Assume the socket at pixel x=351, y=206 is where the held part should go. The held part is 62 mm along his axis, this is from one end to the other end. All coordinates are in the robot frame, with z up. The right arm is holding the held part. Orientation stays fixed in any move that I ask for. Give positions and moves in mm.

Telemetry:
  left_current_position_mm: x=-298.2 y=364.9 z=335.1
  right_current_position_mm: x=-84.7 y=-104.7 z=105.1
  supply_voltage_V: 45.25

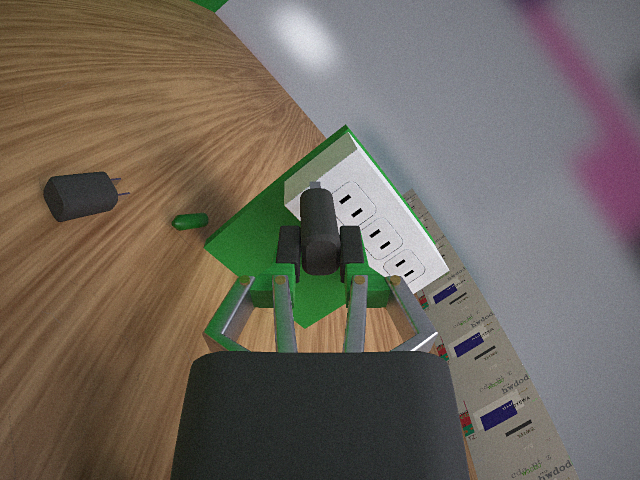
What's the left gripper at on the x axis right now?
-298.2
